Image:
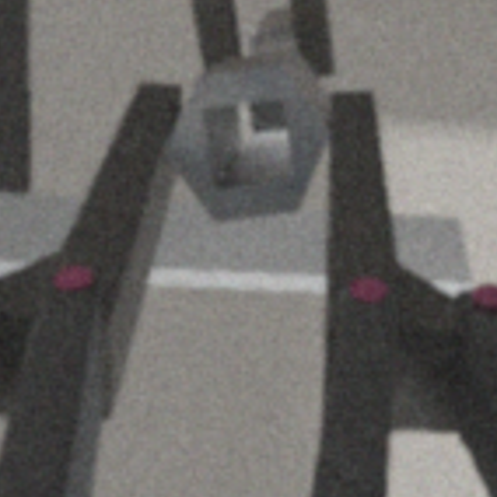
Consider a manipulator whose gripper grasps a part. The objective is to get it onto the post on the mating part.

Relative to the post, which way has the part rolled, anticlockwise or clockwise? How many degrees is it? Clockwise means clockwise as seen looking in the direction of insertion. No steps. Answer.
1° anticlockwise

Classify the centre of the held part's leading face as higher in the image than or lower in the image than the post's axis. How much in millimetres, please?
0.1 mm higher

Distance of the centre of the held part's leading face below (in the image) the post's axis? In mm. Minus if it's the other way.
-0.1

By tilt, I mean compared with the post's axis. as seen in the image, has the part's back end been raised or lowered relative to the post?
it's been raised.

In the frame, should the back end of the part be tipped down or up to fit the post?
down
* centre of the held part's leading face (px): [270, 110]
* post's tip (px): [270, 110]
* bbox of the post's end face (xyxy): [242, 81, 299, 139]

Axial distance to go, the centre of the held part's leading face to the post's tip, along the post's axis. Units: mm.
Hard to tell when looking along the axis: about 0 to 21 mm. A look from the side would help.
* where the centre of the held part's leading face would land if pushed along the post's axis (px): [270, 110]
